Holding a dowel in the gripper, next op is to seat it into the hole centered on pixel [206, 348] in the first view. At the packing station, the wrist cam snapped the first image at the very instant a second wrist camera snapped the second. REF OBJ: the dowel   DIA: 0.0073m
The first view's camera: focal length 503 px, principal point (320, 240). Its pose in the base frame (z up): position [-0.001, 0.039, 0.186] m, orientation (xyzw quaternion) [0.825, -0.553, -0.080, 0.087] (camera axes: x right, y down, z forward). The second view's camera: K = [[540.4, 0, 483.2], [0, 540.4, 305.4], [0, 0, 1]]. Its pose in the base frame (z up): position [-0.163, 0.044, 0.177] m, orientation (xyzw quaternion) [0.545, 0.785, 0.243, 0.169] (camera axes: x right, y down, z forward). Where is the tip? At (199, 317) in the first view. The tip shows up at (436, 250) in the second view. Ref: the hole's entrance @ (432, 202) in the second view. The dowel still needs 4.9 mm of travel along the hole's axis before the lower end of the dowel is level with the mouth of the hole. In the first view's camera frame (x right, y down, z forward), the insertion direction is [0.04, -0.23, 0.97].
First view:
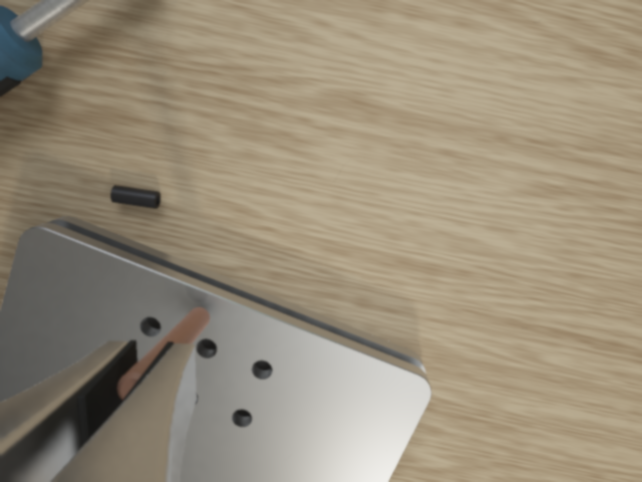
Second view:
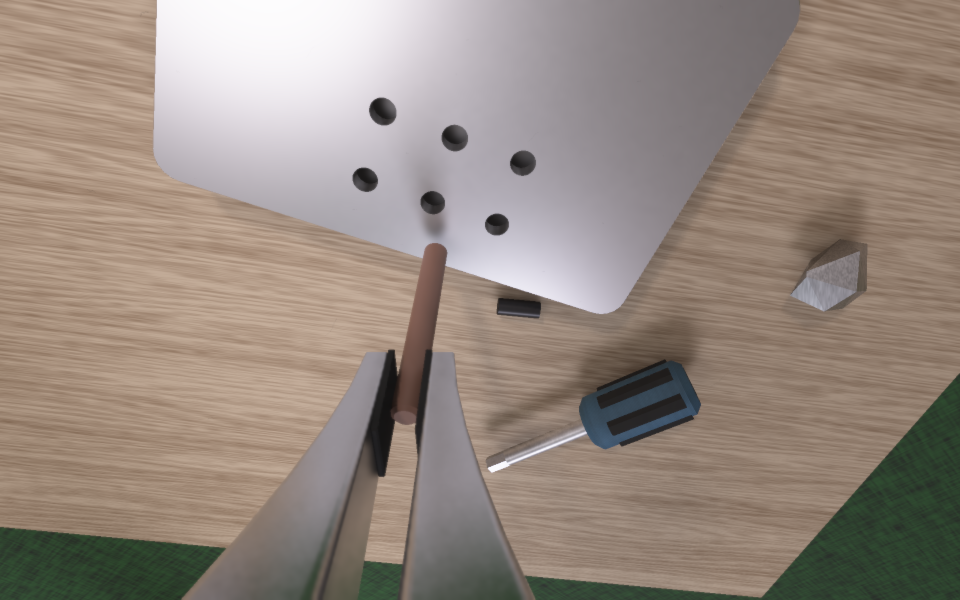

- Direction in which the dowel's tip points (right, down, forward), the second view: [0.05, -0.67, 0.74]
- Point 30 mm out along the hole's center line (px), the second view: (423, 248)
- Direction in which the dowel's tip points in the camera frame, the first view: [-0.01, -0.10, 1.00]
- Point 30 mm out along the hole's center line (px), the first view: (181, 392)
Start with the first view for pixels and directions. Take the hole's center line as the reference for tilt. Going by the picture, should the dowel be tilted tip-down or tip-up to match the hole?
tip-up
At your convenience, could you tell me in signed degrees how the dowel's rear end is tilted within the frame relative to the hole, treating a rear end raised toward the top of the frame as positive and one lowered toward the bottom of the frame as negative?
+7.9°
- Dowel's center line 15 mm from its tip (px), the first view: (189, 328)
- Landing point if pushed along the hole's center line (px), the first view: (203, 311)
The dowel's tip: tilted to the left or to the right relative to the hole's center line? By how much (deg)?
2.8° left
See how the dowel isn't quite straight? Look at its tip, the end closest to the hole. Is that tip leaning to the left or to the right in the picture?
Left
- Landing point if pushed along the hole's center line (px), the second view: (437, 243)
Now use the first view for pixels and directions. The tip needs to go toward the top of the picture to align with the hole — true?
No
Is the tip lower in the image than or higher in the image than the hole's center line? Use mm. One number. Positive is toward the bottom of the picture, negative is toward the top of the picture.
-14.1
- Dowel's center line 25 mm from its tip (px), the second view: (426, 303)
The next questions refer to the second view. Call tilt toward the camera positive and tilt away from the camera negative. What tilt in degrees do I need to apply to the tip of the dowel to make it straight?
-8.3°
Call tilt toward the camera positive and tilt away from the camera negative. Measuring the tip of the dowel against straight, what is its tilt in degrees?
+8.3°
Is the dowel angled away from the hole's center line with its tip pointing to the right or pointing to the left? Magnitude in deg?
0.9° right
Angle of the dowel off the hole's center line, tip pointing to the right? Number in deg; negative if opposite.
+0.9
